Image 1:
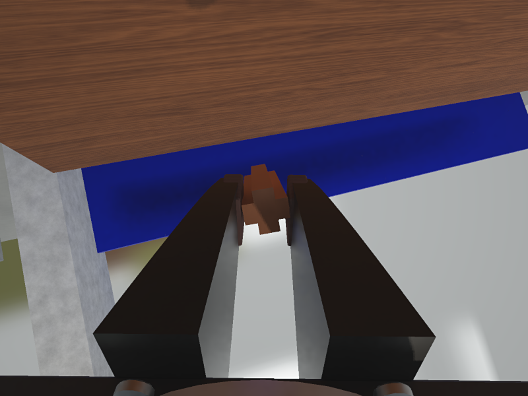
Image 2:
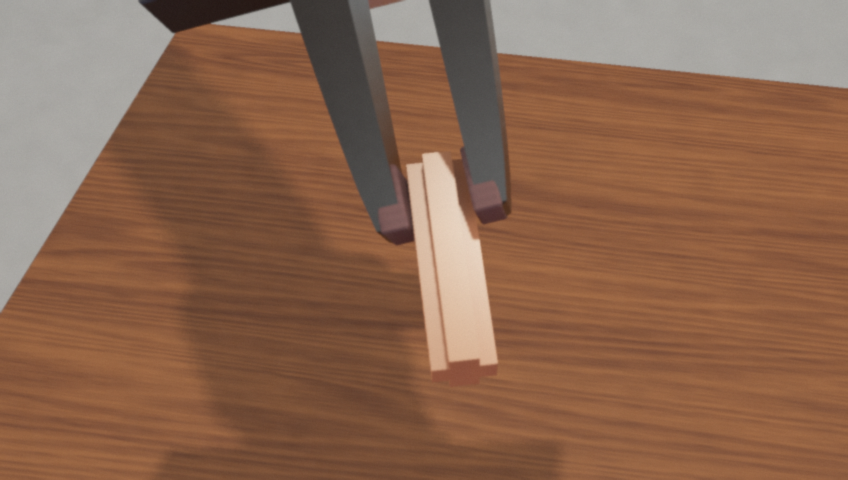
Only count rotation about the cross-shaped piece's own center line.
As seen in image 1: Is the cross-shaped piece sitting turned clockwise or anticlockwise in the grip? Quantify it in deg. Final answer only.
anticlockwise, 10°

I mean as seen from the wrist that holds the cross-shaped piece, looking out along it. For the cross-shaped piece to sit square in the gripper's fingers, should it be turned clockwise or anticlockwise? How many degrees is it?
clockwise, 10°

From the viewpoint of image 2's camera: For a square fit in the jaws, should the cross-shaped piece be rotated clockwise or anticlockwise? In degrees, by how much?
anticlockwise, 10°

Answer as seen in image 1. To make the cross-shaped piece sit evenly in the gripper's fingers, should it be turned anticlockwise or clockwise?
clockwise
